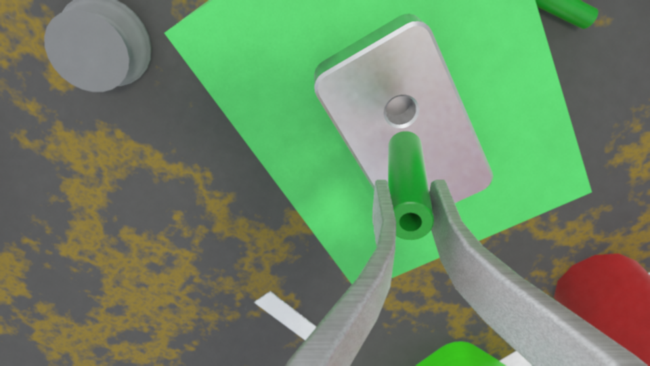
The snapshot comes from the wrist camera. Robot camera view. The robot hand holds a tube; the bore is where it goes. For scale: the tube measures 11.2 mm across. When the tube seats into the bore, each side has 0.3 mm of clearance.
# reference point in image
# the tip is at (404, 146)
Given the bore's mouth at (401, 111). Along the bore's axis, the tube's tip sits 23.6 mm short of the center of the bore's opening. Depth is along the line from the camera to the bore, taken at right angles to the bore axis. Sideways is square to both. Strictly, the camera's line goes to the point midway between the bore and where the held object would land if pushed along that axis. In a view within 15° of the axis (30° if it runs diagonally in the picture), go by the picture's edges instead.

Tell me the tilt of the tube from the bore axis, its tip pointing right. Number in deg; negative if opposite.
+7
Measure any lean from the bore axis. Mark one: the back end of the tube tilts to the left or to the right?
left
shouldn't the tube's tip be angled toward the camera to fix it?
yes
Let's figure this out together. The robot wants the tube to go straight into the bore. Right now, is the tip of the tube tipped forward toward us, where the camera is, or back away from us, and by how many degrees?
Back away from us, 7 degrees.
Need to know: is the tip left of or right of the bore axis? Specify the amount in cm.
Left, 0.40 cm
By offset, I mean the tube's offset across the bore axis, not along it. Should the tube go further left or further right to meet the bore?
right
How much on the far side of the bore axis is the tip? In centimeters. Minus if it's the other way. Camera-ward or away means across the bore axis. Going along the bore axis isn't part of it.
+0.16
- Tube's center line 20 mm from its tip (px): (406, 173)
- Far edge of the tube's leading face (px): (410, 160)
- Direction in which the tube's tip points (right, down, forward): [0.14, -0.47, 0.87]
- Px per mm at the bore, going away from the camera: 2.4
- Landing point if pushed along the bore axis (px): (393, 119)
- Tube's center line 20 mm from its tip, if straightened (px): (417, 175)
